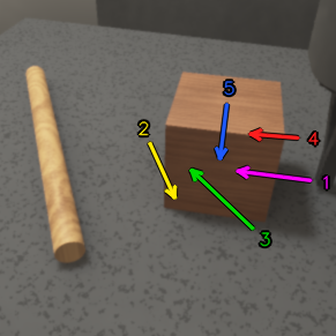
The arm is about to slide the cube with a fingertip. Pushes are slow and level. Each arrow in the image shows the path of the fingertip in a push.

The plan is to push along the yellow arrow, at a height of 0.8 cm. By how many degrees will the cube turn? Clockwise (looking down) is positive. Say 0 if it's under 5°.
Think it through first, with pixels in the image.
The push goes from [149, 143] to [174, 197].
In the image, it goes mostly down.
The center of mass is at [222, 144]. Projected to the push's height, it's at [218, 172].
The push's line passes left of the center of mass.
Pushing down, left of the center of mass, turns it counterclockwise.
Answer: -16
